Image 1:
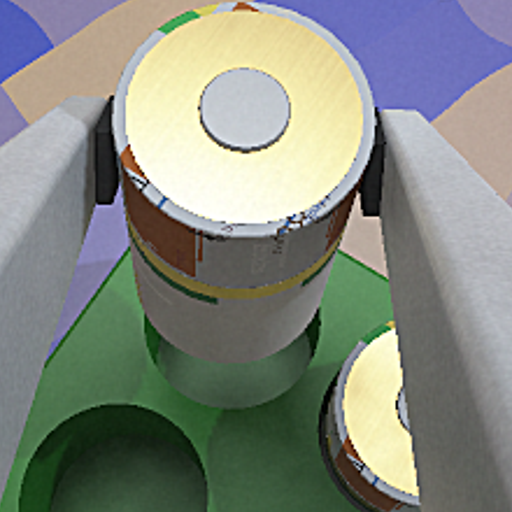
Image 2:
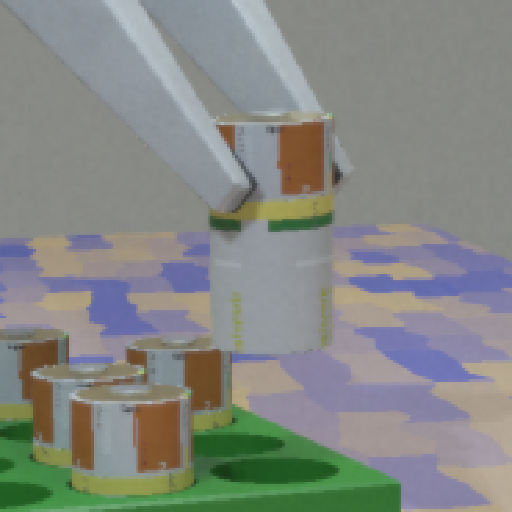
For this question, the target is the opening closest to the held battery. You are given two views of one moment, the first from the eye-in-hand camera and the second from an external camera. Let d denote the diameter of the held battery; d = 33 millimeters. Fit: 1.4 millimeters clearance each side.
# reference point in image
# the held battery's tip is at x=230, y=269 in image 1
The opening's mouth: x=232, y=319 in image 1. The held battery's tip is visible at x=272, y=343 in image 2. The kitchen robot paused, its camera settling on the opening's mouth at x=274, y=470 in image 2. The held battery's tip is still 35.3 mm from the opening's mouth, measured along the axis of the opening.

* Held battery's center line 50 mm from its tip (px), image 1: x=241, y=149
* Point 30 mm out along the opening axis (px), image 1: x=230, y=275
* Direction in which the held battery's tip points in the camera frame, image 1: [-0.05, 0.45, 0.89]
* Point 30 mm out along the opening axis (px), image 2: x=274, y=363
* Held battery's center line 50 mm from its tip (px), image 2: x=270, y=158
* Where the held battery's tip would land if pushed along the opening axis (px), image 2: x=272, y=470
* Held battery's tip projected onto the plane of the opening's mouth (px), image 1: x=232, y=322

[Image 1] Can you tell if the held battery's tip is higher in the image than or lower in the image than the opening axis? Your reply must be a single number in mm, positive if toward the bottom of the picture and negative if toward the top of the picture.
0.6

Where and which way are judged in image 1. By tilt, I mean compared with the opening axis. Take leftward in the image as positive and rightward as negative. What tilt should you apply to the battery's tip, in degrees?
-2°

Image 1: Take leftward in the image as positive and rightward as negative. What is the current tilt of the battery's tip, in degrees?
2°

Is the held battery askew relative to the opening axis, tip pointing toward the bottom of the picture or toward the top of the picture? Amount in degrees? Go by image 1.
Down, 1 degree
